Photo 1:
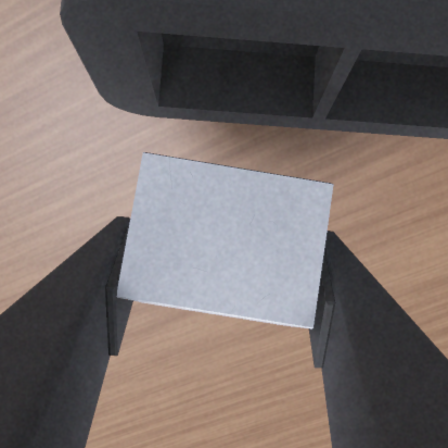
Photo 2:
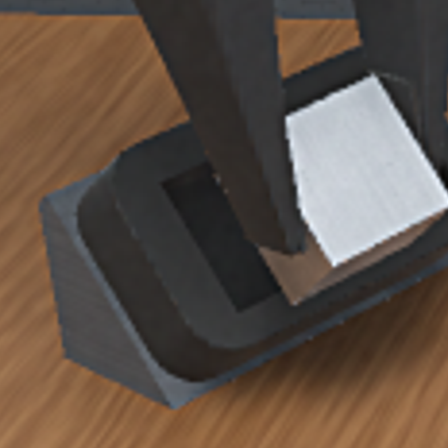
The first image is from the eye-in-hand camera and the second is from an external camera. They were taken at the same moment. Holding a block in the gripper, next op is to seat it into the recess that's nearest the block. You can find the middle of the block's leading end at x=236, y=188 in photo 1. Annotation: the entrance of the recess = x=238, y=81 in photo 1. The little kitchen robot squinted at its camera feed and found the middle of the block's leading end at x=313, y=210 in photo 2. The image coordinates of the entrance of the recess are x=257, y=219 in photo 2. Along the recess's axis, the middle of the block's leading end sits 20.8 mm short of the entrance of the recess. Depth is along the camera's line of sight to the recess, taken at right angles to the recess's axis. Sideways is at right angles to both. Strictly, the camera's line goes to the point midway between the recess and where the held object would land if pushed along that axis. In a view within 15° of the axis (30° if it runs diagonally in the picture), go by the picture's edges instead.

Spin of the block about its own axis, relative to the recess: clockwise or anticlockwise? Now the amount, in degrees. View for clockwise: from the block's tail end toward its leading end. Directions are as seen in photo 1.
0 deg

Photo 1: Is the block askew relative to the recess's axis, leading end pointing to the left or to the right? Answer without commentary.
right

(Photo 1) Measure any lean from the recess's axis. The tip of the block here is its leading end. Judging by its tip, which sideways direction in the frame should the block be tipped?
Left

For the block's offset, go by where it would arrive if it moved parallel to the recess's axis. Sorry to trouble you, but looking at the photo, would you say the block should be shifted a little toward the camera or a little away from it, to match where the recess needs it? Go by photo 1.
toward

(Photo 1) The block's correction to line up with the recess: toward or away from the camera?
Toward
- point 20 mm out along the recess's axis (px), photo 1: x=231, y=176
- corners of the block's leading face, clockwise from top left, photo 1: x=143, y=151, x=333, y=183, x=305, y=216, x=161, y=192
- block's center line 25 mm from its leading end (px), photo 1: x=217, y=304
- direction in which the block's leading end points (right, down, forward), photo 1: [0.16, -0.98, 0.13]
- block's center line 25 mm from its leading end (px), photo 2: x=351, y=171
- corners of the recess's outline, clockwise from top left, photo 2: x=159, y=182, x=275, y=129, x=352, y=255, x=237, y=313
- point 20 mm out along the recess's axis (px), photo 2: x=291, y=186
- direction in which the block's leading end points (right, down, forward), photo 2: [-0.42, 0.38, 0.82]
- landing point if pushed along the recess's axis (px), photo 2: x=276, y=243
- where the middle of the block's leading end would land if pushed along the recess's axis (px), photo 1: x=242, y=95

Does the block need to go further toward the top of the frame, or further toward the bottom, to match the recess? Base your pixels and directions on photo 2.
Further toward the top

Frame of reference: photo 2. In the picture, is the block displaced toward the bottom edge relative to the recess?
Yes
